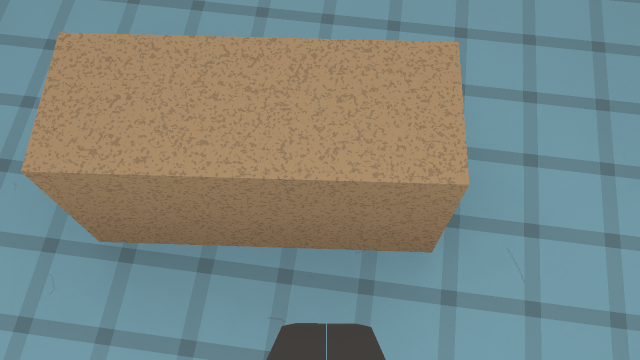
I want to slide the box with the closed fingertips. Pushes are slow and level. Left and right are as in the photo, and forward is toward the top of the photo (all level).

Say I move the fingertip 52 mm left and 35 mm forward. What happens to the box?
It slides, and turns clockwise by about 10° (seen from above).

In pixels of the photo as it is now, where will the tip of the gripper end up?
(70, 158)

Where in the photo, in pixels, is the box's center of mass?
(261, 151)
